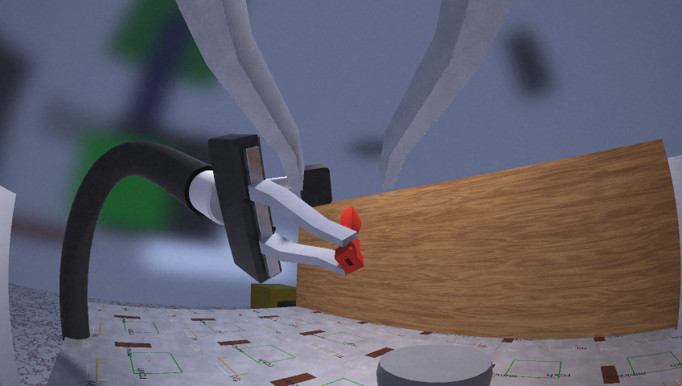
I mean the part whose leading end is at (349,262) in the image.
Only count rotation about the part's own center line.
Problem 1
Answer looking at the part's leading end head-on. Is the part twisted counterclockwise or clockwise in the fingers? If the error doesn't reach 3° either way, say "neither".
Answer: counterclockwise
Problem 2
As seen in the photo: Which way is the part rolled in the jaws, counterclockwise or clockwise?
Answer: counterclockwise
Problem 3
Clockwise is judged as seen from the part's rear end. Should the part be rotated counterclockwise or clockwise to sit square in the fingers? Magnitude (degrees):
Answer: 30.1° counterclockwise
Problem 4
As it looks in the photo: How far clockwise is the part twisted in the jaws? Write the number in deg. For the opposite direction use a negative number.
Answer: -30.1
